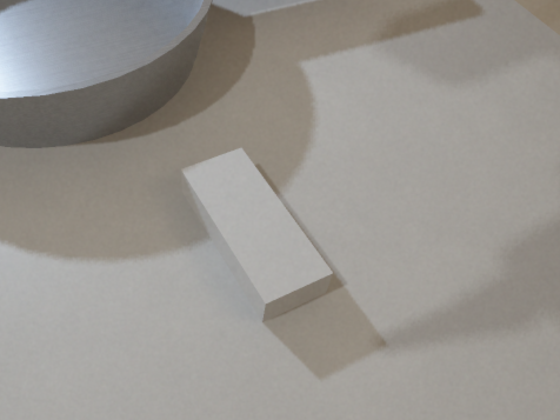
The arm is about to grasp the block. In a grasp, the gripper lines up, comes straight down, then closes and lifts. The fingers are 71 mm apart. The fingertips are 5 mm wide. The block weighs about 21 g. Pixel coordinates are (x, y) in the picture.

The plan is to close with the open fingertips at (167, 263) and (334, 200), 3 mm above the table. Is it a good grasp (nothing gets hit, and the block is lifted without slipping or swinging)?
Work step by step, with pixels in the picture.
Way in: clear.
The fingers overlap it by 11 mm from their tips.
Width at the pads: 25 mm
Once gripped, the pads press on it head-on.
Weight: about 21 g
Center of mass: (251, 229), 2 mm horizontally from the middle of where it's gripped
The pads can hold that.
Answer: Yes.
